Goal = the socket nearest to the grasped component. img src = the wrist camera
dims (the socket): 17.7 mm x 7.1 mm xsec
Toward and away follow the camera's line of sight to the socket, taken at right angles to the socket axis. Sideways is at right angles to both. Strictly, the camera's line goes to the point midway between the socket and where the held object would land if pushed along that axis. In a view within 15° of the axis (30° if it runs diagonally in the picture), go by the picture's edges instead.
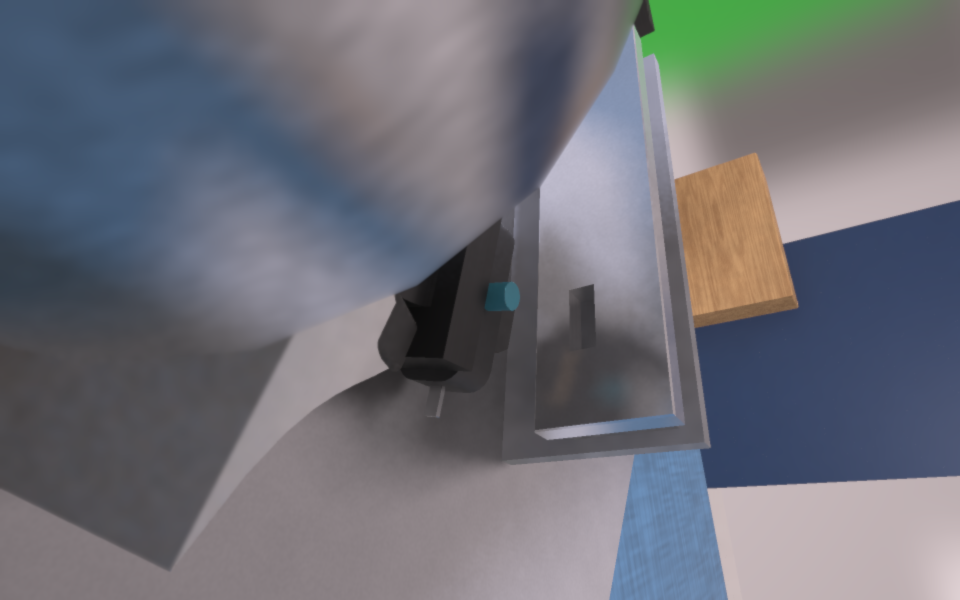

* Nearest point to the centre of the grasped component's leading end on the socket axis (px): (566, 301)
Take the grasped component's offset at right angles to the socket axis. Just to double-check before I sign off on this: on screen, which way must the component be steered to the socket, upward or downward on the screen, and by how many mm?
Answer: Upward, 15 mm
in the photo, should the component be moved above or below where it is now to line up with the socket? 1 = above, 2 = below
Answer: 1
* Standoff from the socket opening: 9 mm
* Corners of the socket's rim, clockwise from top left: (569, 290), (594, 283), (596, 346), (569, 351)
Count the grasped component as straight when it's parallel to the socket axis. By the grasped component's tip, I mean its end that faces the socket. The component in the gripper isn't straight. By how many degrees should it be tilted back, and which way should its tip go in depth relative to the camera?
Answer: 4°, tip toward the camera
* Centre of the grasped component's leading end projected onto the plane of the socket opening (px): (523, 342)
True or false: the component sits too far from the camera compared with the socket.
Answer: True
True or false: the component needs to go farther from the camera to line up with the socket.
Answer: False
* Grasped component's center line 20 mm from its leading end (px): (459, 300)
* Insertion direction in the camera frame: [0.55, 0.45, 0.70]
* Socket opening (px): (582, 317)
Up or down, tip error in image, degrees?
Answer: Up 4°
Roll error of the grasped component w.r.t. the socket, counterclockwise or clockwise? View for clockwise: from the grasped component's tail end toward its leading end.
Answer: Clockwise
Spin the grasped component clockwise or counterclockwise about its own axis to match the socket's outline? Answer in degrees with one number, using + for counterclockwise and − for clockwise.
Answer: 12
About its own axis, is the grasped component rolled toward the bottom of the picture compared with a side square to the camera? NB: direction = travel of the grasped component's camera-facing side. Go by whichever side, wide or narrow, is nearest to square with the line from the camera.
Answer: No
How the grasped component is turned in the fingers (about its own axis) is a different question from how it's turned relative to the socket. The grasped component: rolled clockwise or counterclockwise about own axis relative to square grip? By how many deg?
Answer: Counterclockwise, 11°
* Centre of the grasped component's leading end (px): (506, 328)
